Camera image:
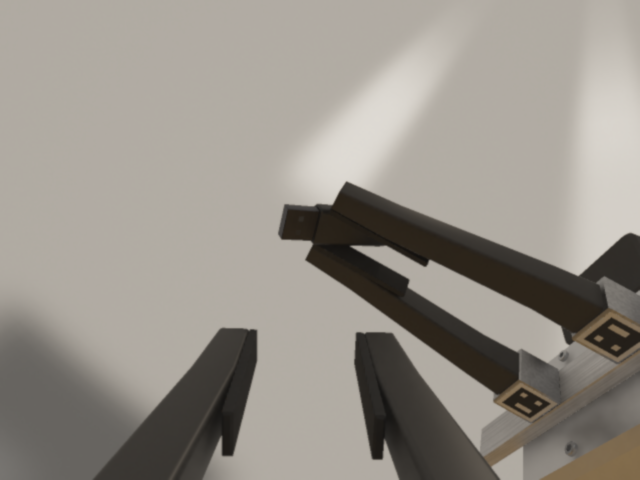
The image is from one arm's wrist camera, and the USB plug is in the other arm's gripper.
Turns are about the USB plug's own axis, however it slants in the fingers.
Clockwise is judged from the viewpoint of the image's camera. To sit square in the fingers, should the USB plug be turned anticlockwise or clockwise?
Clockwise
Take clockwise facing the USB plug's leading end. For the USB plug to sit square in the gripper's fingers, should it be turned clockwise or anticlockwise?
Clockwise
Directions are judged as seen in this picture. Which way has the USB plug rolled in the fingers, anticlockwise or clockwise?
Anticlockwise
